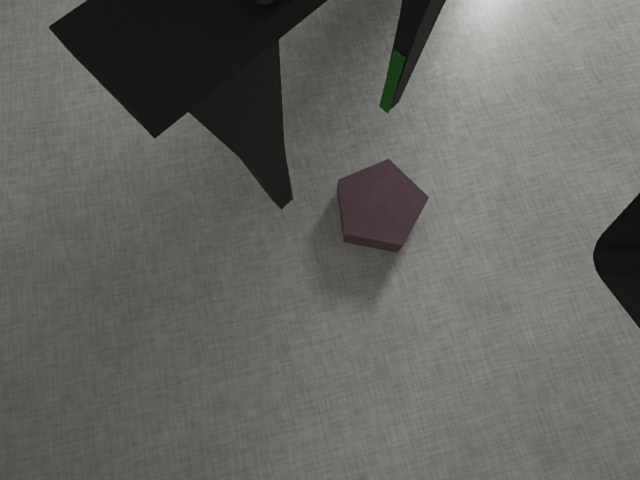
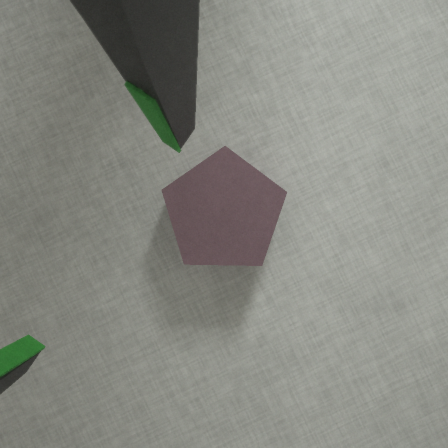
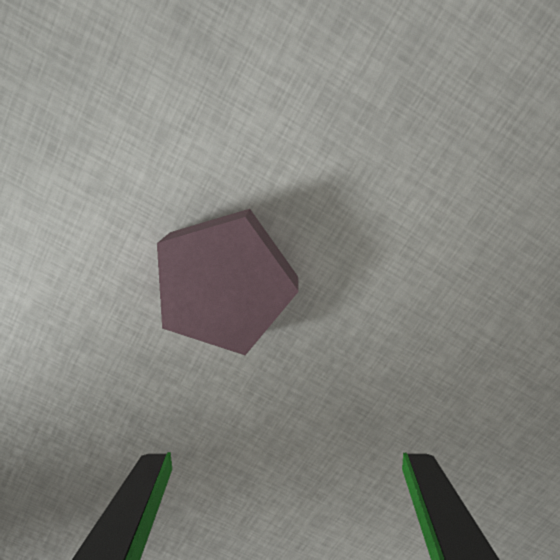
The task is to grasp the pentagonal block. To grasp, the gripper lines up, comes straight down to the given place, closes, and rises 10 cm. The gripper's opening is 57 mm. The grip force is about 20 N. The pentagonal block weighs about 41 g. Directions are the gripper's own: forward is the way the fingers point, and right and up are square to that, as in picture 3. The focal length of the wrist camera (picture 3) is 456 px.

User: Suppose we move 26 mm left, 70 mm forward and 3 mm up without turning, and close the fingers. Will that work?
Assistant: No.

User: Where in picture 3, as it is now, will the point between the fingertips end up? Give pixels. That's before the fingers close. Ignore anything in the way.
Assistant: (223, 331)

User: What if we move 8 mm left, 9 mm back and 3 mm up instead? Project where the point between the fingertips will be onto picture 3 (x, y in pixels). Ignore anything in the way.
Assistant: (249, 475)
